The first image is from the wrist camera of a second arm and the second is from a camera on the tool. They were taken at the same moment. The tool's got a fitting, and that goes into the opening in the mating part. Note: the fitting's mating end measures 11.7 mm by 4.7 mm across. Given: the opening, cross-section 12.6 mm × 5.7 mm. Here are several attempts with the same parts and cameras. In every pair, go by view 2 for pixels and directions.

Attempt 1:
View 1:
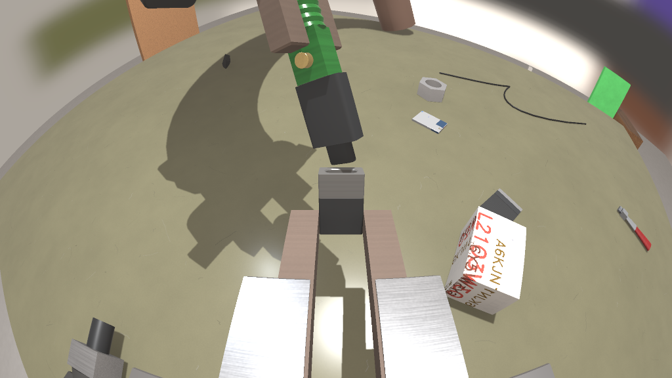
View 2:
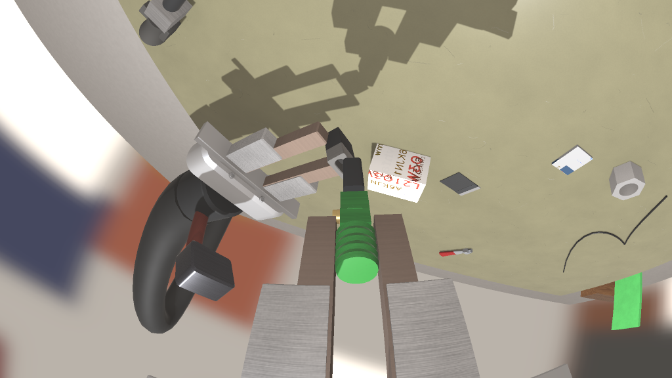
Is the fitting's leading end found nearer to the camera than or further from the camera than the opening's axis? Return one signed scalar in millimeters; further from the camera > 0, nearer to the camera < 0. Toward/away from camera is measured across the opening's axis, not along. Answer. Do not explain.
-0.8

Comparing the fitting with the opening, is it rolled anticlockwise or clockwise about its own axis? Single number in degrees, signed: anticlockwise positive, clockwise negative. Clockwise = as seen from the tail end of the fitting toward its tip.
-29

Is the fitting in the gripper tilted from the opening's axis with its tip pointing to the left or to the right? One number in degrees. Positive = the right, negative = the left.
5
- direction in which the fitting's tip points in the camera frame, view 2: [0.02, -0.56, 0.83]

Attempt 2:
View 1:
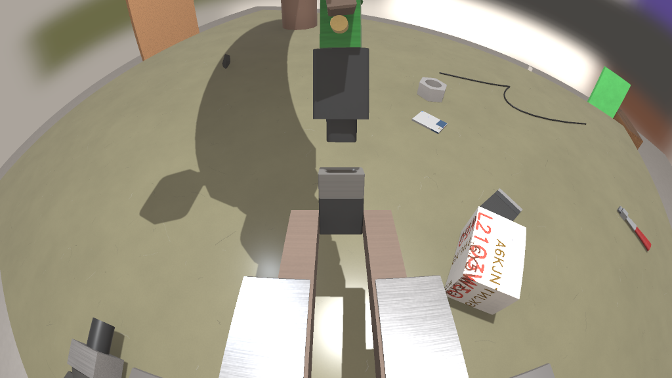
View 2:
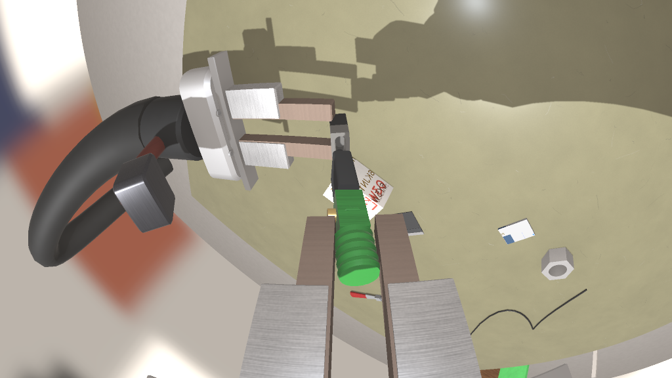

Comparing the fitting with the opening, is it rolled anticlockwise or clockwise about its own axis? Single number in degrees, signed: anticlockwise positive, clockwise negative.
-7

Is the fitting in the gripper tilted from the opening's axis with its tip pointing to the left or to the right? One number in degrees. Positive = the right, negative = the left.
-2
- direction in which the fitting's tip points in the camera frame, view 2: [-0.09, -0.66, 0.75]

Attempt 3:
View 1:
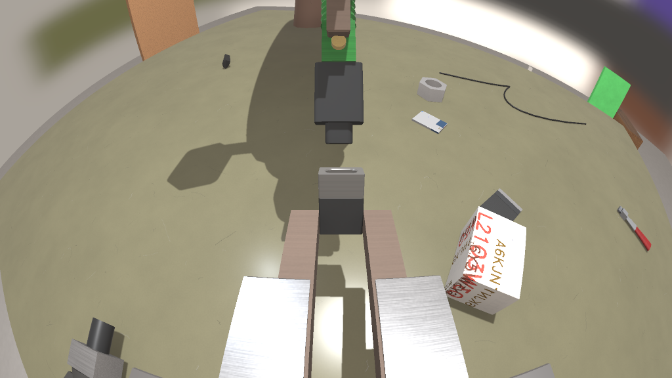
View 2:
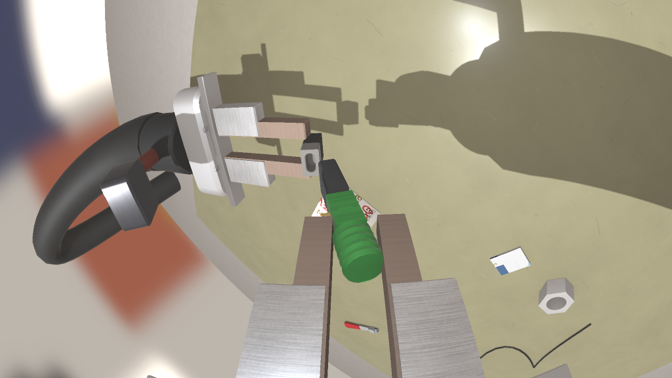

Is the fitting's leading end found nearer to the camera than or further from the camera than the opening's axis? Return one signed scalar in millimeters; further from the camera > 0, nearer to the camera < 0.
-3.0

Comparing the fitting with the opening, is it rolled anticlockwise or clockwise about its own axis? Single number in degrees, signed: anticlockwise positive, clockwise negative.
0

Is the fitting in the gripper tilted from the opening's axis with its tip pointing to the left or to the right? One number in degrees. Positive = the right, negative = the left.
-14
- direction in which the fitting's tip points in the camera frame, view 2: [-0.22, -0.53, 0.82]

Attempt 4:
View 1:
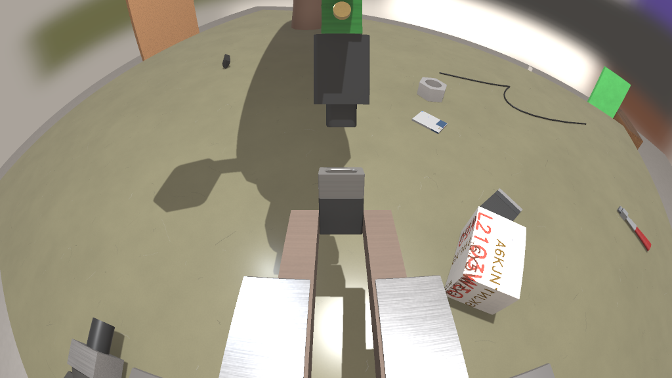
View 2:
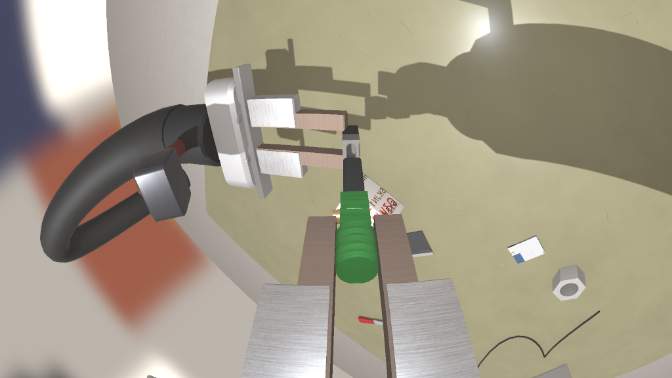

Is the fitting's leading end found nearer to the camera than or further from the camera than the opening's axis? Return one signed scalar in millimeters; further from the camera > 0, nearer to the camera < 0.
0.0

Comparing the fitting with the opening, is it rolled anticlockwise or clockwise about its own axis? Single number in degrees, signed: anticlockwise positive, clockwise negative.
0

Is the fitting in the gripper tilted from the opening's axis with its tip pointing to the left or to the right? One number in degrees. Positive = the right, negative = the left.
0
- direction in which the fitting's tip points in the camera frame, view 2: [0.02, -0.56, 0.83]

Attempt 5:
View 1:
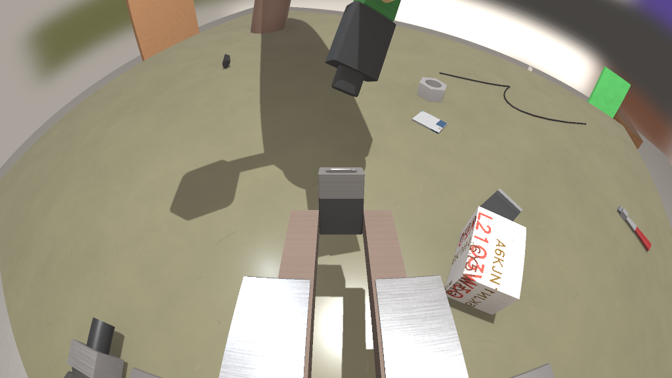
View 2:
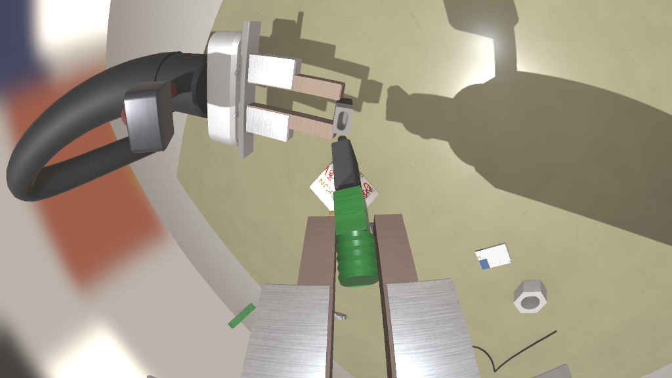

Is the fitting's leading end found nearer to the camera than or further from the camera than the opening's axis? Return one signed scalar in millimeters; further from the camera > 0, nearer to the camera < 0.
1.3

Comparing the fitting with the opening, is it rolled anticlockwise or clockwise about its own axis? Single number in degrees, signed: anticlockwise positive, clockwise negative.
25

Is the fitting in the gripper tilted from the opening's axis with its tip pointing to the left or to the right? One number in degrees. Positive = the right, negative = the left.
-5
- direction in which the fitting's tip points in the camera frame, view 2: [-0.06, -0.80, 0.60]

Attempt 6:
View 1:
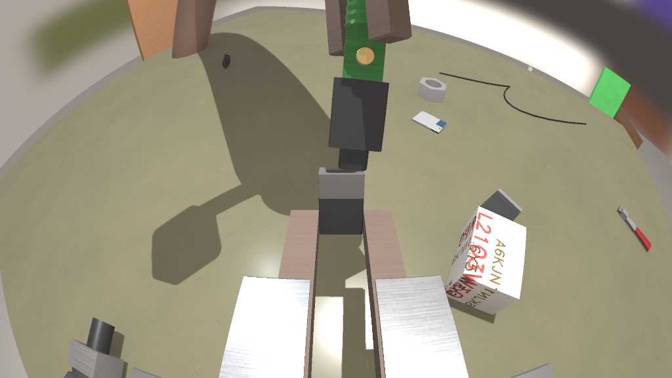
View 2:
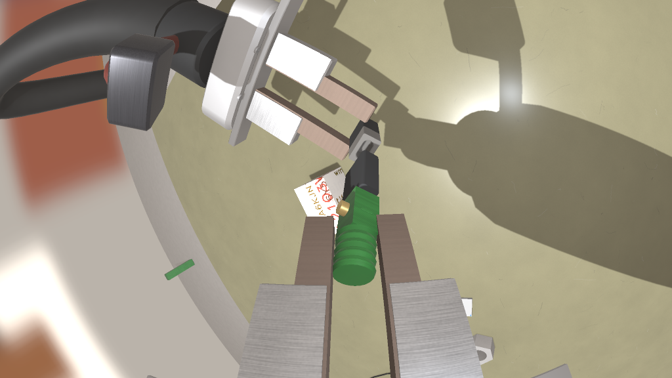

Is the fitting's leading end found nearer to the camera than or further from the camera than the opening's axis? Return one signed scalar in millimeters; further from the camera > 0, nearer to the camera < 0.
4.4

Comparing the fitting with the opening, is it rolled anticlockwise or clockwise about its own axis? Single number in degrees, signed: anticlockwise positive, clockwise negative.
-1

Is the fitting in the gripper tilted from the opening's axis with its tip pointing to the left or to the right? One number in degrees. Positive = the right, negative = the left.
3
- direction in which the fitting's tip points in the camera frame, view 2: [0.11, -0.65, 0.75]
